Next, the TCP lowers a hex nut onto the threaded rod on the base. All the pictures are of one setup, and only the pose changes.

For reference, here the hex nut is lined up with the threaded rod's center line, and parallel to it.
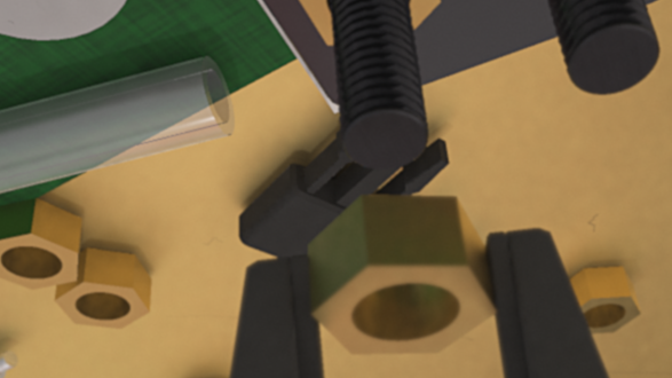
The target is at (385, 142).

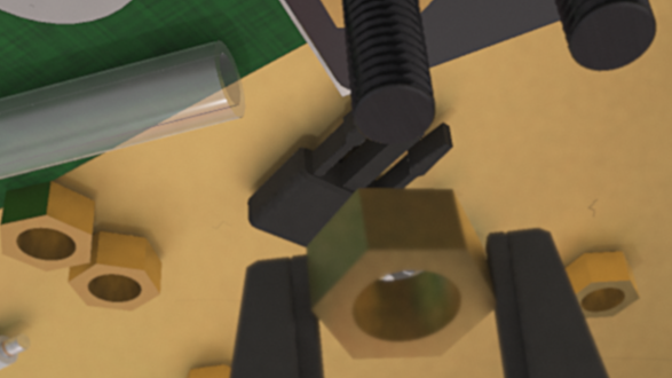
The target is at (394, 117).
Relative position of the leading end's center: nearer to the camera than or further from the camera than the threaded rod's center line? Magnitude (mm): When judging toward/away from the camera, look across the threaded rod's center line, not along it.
Nearer, 2.2 mm
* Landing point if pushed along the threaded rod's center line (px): (379, 107)
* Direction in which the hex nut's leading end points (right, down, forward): [-0.15, -0.76, 0.63]

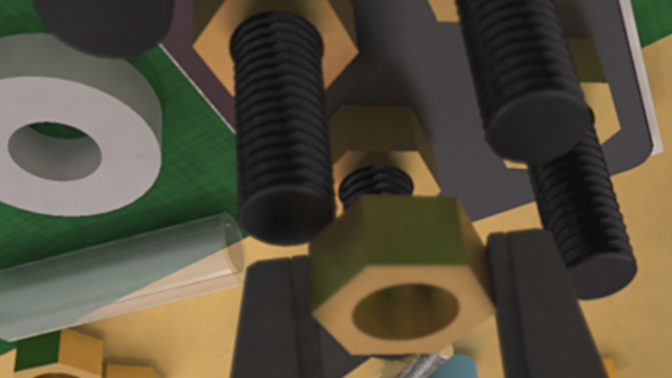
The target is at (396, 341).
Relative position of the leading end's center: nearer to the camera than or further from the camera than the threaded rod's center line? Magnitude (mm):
Nearer, 26.7 mm
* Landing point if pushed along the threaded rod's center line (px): (396, 233)
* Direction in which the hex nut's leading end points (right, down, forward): [-0.11, -0.84, 0.52]
